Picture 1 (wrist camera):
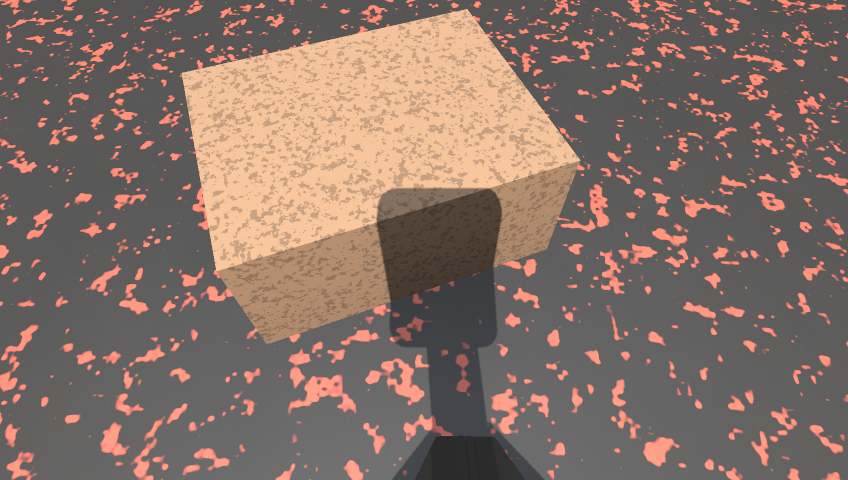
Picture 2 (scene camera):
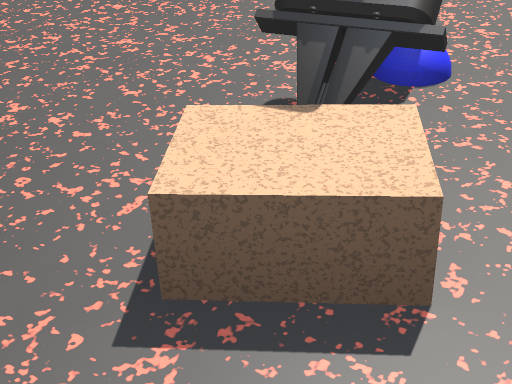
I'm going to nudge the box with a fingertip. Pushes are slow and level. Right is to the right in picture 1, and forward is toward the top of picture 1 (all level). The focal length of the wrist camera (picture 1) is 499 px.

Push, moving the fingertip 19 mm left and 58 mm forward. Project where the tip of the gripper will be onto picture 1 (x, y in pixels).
(396, 248)

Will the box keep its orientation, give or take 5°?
Yes.
